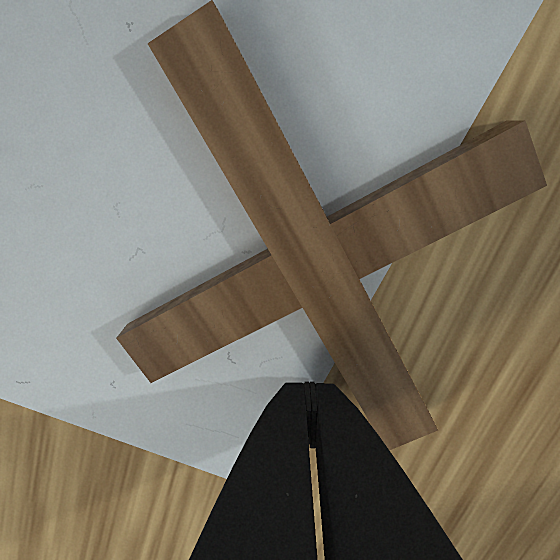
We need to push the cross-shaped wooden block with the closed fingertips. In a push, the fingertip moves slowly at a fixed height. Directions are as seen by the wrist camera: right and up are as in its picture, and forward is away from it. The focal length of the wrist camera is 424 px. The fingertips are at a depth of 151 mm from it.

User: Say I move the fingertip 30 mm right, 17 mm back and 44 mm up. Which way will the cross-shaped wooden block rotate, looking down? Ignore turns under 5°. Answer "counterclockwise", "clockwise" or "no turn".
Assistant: counterclockwise
